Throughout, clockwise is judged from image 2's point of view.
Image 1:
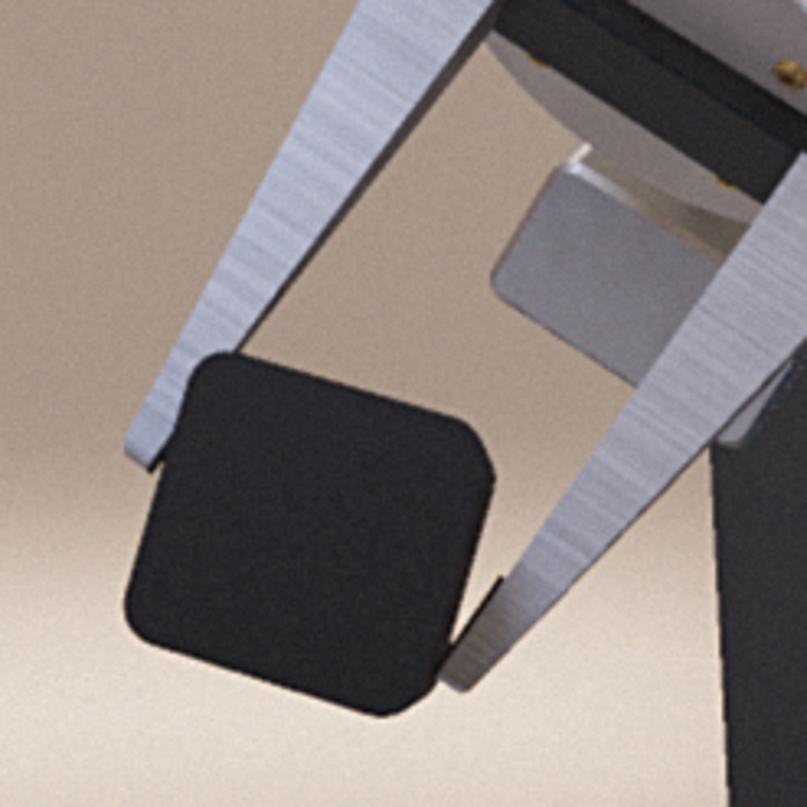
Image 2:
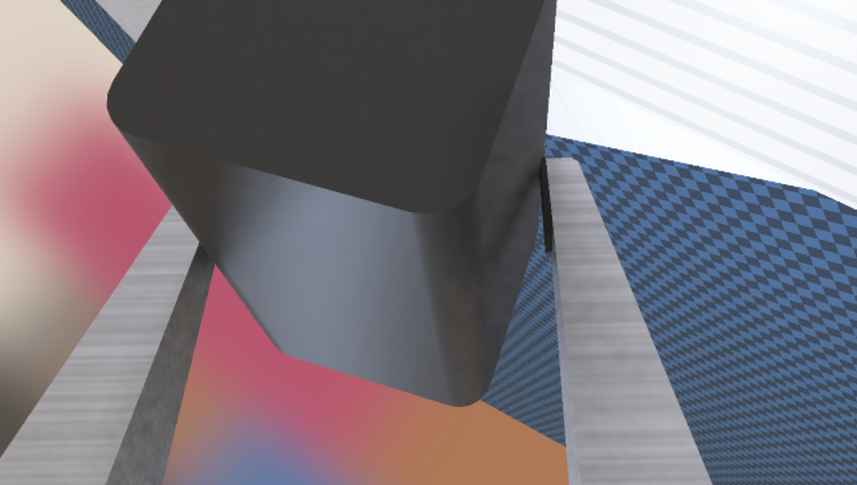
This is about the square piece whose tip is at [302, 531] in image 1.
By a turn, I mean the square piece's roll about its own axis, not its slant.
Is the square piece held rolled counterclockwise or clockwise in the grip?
clockwise
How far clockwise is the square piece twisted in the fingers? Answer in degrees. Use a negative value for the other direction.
18.3
